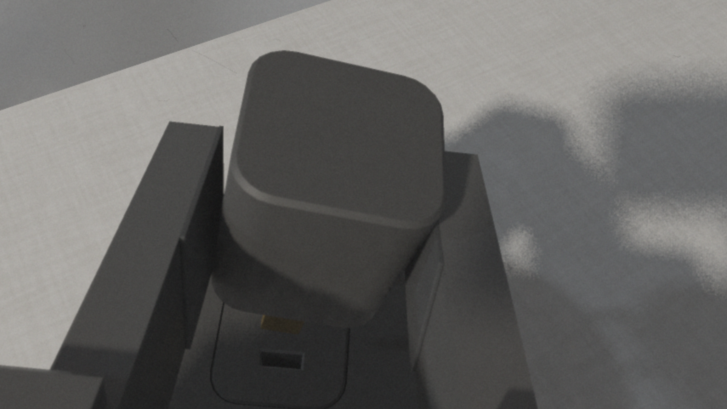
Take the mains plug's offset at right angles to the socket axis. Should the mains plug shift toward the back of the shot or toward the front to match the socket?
Toward the front
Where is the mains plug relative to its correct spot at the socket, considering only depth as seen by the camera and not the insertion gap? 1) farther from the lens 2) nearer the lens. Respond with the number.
1
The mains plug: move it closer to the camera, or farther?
Closer
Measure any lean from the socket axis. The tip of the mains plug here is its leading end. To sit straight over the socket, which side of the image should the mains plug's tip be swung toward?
Right
